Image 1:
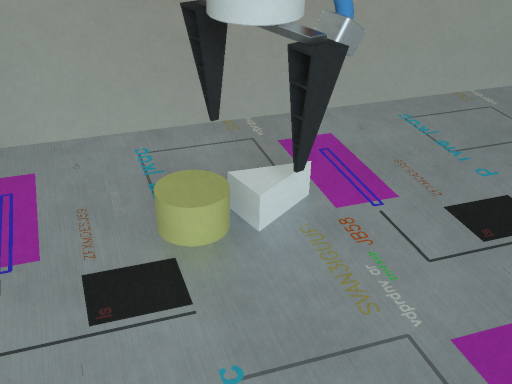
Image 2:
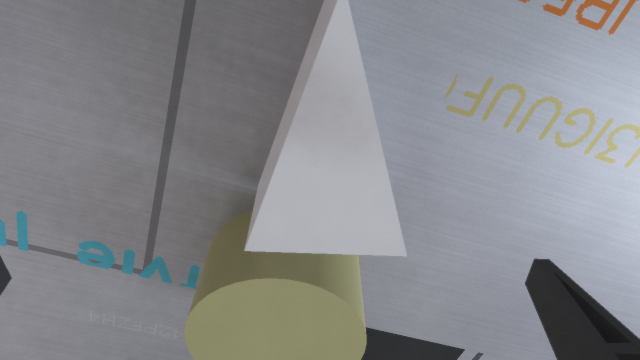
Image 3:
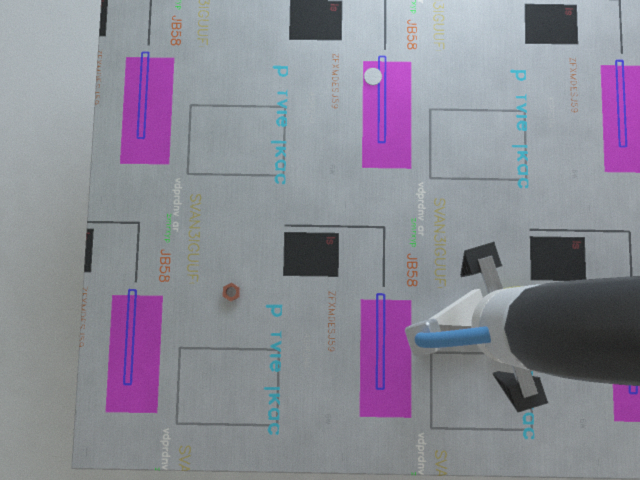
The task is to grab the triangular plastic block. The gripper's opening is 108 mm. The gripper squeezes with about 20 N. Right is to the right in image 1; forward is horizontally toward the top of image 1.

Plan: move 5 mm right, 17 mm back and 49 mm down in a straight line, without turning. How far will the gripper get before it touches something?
All the way
